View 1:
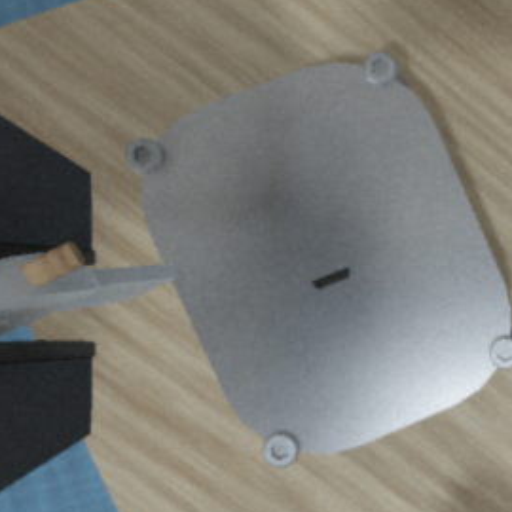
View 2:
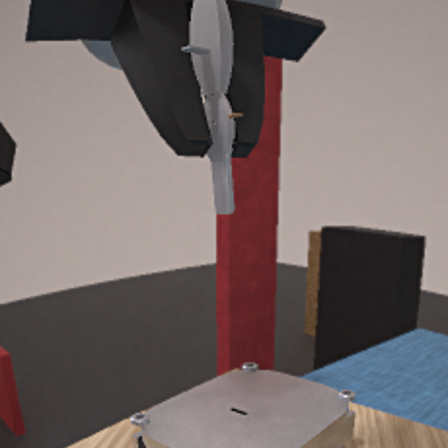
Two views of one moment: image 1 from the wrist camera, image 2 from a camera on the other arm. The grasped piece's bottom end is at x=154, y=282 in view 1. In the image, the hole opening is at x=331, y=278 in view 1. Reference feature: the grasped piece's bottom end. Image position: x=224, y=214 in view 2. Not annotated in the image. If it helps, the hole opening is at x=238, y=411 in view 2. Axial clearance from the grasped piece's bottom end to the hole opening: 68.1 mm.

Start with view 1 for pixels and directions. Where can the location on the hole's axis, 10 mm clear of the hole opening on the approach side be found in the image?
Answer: x=320, y=277
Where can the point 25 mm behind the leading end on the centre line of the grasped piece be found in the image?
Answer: x=21, y=298
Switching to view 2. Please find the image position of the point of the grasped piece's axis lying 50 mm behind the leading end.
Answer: x=212, y=64
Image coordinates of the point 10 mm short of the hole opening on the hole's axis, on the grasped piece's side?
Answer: x=238, y=385
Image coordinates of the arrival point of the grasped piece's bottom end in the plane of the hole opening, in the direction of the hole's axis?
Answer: x=225, y=406
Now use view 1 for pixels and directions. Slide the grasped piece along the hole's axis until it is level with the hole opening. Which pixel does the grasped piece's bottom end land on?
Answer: x=302, y=291
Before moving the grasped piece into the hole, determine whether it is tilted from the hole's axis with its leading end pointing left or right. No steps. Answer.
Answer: right
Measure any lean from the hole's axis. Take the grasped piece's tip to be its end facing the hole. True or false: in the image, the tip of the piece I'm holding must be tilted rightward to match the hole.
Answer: False
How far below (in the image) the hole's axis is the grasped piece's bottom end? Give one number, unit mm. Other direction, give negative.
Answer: +2.5
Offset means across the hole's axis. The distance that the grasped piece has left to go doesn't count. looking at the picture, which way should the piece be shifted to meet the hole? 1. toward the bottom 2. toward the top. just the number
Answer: 2
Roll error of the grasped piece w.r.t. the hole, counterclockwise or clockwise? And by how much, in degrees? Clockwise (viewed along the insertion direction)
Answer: counterclockwise, 4 deg
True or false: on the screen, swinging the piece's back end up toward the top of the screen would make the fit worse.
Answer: False
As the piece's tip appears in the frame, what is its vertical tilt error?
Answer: Tip tilted up
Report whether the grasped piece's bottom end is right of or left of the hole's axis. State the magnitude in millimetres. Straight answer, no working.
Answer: left, 5.6 mm
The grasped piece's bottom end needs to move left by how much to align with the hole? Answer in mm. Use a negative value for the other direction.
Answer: -5.6
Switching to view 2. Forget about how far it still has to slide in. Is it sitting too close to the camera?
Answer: No
